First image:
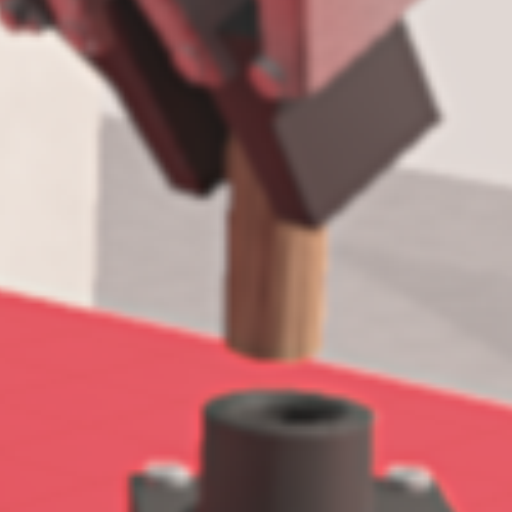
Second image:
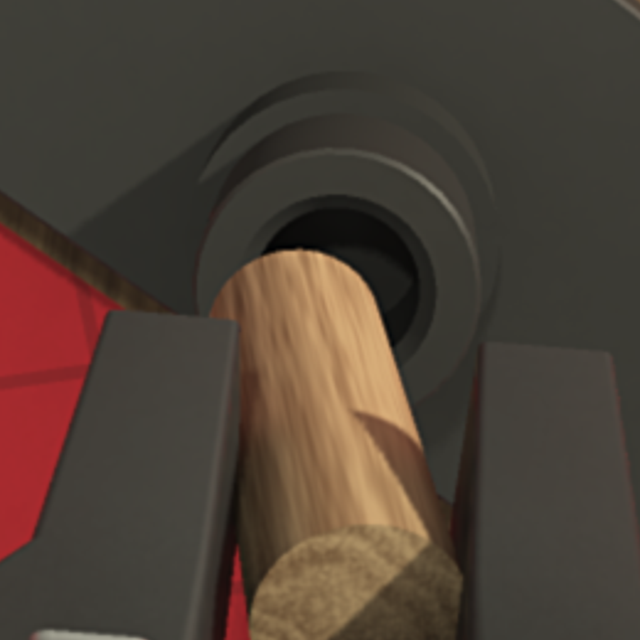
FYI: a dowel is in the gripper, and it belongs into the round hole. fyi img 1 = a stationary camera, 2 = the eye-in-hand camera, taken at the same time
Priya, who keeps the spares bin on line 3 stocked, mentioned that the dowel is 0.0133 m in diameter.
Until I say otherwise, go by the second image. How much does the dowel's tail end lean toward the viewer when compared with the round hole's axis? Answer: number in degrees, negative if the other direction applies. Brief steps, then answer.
Tip at [294, 331]
30 mm back along its center line: [337, 518]
If it were straight, that would be at [269, 462]
The difference has a component of 47.2 px away from the viewer
At about 14.58 px/mm, that's 47.2 / 14.58 = 3.2 mm
Its tail end leans asin(3.2 / 30) = 6° that way, so its tip points toward the viewer
So: -6
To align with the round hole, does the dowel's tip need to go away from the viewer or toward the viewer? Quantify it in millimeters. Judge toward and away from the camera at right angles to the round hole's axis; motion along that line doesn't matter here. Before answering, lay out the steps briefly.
The second image: tip at [294, 331], round hole at [336, 293]
The first image: tip at [271, 342], round hole at [288, 408]
Let g be the gap along the axis, d the offset away from the second image's camera, and s the offset to the right in the second image
s ≈ -2.8 mm
In the second image it looks 3.3 mm out along the axis: 0.26 g + 0.96 d + 0.03 s = 3.3
In the first image it looks 8.4 mm out along the axis: 0.97 g - 0.14 d - 0.21 s = 8.4
Solving: g = 8.2 mm, d = 1.3 mm
So: 1.3 mm toward
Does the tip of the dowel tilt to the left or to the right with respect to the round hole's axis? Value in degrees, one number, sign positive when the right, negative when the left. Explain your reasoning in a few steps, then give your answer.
Tip at [294, 331]
30 mm back along its center line: [337, 518]
If it were straight, that would be at [269, 462]
The difference has a component of 76.0 px to the right
At about 15.59 px/mm, that's 76.0 / 15.59 = 4.9 mm
Its tail end leans asin(4.9 / 30) = 9° that way, so its tip points to the left
So: -9
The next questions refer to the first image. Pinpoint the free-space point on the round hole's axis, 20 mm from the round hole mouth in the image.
[295, 258]
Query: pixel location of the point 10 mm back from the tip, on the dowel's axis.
[275, 272]
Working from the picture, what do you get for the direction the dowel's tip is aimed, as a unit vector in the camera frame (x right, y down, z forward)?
[-0.03, 0.93, 0.38]
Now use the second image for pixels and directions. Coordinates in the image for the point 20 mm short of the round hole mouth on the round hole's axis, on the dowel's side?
[326, 367]
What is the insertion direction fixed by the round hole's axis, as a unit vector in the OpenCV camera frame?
[0.02, -0.37, 0.93]
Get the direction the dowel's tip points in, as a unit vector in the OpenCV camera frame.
[-0.12, -0.49, 0.86]
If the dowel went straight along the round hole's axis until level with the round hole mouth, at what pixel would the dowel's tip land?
[299, 302]
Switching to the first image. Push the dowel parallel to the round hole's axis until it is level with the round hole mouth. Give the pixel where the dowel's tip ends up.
[269, 404]
